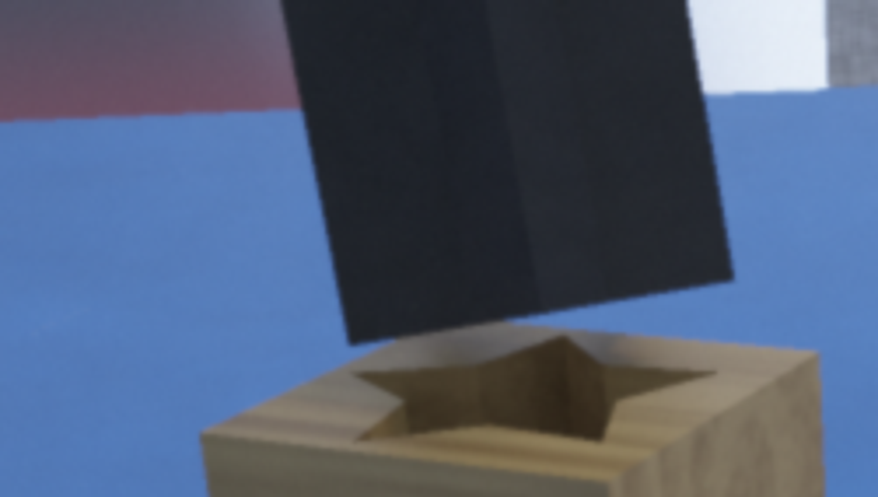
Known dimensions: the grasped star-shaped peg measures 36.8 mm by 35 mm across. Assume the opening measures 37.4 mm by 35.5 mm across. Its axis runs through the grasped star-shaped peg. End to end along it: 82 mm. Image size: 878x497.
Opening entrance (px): x=518, y=390
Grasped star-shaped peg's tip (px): x=543, y=314
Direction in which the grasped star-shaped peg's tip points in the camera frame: [0.16, 0.96, 0.21]
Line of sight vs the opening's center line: 74°
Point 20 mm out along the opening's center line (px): x=498, y=178
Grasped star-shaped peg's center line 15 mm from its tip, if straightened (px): x=529, y=156
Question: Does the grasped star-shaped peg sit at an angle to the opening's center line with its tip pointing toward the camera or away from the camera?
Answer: Toward
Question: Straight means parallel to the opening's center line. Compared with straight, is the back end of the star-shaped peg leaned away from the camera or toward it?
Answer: Away from the camera
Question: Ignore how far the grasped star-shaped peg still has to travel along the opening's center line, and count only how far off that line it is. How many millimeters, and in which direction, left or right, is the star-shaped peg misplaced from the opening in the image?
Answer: 3.0 mm, right
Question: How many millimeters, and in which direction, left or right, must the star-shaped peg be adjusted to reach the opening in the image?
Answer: 3.0 mm, left
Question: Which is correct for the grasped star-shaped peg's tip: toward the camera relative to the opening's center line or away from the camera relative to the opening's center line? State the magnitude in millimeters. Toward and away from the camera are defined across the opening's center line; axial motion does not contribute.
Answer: Away, 5.6 mm
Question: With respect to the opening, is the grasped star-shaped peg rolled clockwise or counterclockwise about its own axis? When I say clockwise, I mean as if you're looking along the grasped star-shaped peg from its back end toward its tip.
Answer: Clockwise
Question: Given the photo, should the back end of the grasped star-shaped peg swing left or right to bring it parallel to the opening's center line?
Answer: Right
